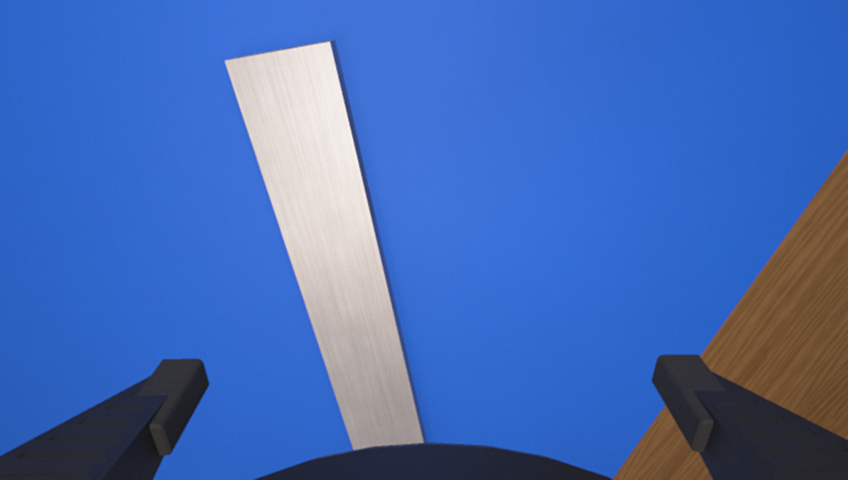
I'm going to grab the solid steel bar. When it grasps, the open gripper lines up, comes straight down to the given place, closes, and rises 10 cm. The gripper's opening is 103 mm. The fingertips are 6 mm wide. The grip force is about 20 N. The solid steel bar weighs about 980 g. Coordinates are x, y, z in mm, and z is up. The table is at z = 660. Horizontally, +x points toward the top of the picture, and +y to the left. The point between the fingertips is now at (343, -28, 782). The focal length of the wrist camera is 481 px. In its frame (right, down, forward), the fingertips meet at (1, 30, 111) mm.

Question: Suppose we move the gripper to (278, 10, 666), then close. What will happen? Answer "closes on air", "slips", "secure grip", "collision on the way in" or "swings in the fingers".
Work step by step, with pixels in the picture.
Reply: Open fingertips: (251, 310) and (454, 308)
Their height above the table: 6 mm
Way in: clear.
The fingers overlap it by 6 mm from their tips.
Width at the pads: 42 mm
Once gripped, the pads press on it about 10° from head-on.
Weight: about 980 g
Center of mass: (353, 311), 2 mm horizontally from the middle of where it's gripped
The pads can hold that.
Answer: secure grip
